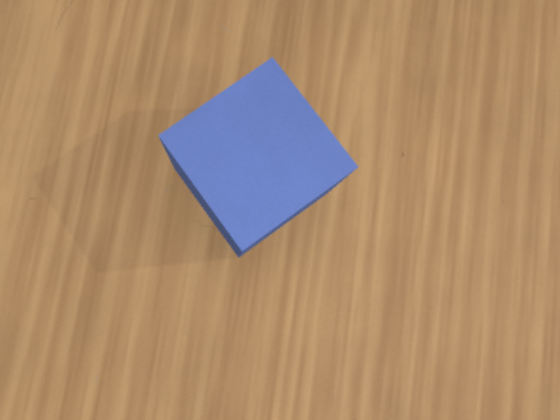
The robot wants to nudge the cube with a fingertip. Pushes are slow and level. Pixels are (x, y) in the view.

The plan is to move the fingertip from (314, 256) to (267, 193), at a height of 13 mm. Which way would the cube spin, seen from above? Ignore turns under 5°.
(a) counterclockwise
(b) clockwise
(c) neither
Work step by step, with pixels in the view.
In the view, it goes mostly up.
The center of mass is at (253, 167). Projected to the push's height, it's at (252, 173).
The push's line passes through the center of mass.
Pushing up, through the center of mass, slides it with almost no turn.
Answer: c
